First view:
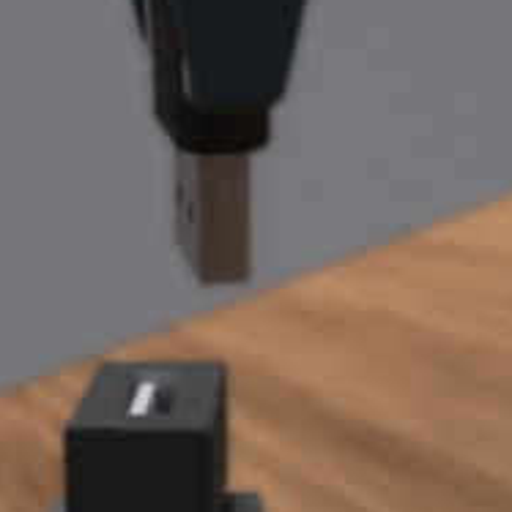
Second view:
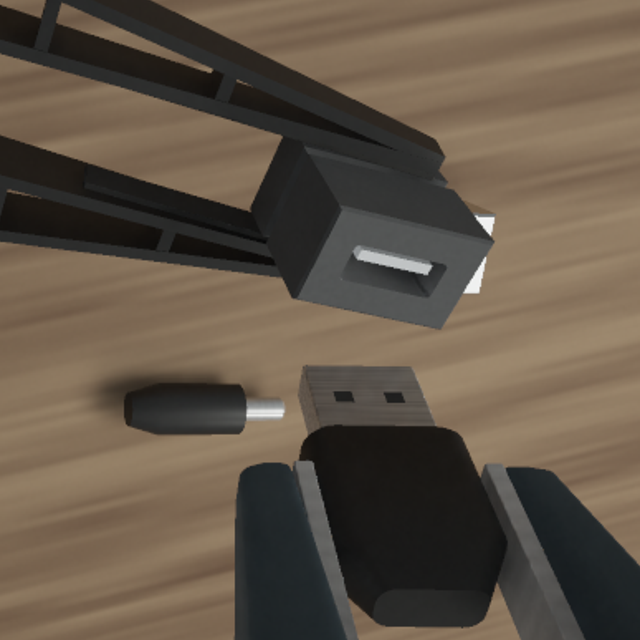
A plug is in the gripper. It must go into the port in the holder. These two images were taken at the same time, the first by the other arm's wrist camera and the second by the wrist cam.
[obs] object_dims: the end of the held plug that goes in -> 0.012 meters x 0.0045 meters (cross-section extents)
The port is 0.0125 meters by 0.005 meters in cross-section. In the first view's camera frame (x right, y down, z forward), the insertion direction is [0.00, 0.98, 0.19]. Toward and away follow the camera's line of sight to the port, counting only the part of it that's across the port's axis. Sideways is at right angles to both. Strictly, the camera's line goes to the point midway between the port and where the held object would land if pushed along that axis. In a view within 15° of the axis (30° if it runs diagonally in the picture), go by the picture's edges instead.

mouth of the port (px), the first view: (151, 391)
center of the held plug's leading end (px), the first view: (210, 262)
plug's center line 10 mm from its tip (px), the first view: (209, 154)
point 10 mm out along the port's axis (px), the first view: (149, 292)
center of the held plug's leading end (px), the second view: (354, 380)
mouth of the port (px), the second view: (393, 272)
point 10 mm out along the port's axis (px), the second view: (424, 321)
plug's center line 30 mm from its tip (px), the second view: (425, 591)
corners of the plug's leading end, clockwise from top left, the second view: (302, 363), (412, 365), (404, 397), (297, 396)
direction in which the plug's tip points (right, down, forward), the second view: [0.02, -0.58, 0.81]
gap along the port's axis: 14.7 mm
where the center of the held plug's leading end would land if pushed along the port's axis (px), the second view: (316, 304)
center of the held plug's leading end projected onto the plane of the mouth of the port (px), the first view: (212, 418)
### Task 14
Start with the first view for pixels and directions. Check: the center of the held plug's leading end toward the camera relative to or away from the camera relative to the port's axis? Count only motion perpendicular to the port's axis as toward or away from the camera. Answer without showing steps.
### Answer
toward
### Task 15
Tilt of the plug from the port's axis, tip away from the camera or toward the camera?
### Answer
away
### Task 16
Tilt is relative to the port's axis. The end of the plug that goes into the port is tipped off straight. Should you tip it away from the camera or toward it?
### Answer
toward
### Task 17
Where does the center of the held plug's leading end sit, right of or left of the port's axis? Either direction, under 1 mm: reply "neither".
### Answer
right
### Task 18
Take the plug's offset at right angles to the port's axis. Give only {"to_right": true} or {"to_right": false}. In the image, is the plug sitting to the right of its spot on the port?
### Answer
{"to_right": true}
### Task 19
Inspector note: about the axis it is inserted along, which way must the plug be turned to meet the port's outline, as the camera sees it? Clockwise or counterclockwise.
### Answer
clockwise
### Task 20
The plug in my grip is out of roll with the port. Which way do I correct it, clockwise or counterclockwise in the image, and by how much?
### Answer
Clockwise, by 17°.
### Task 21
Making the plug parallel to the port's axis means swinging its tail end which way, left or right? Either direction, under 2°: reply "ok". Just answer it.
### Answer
ok
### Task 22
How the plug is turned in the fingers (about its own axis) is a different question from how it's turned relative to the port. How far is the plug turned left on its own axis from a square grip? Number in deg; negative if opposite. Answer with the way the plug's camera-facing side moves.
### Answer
0
